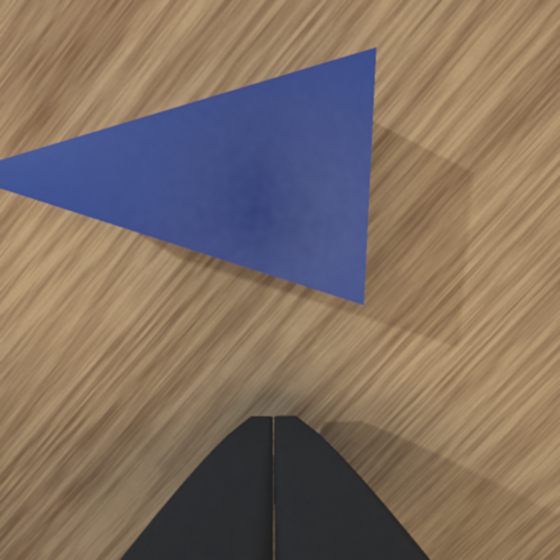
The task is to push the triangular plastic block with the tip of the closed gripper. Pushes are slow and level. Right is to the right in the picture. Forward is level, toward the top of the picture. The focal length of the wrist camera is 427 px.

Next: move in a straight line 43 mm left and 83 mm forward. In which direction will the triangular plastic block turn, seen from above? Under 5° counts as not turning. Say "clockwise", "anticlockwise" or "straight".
clockwise
